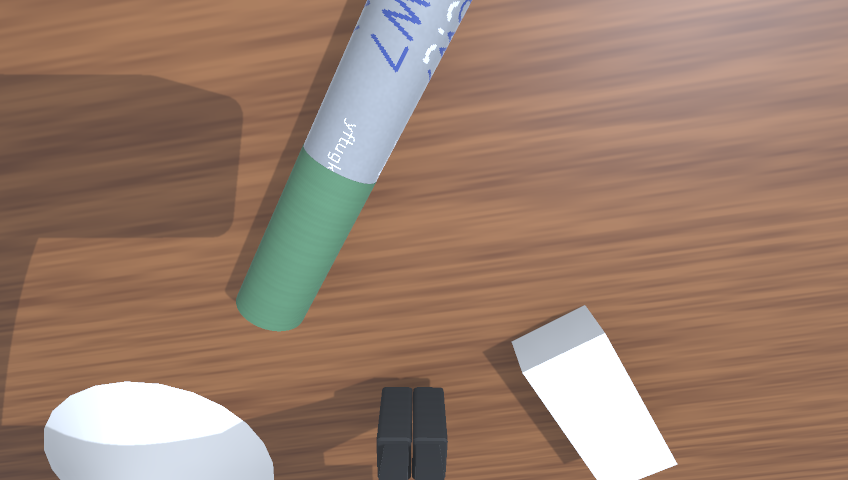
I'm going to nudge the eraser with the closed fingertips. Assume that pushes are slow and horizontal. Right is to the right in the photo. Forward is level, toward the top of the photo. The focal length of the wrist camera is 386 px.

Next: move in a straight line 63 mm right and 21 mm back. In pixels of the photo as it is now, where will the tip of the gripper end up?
[615, 454]

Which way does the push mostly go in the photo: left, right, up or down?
right

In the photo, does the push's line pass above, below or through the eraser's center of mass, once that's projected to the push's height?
Below it

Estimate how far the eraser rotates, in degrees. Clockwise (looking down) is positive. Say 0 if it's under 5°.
-26
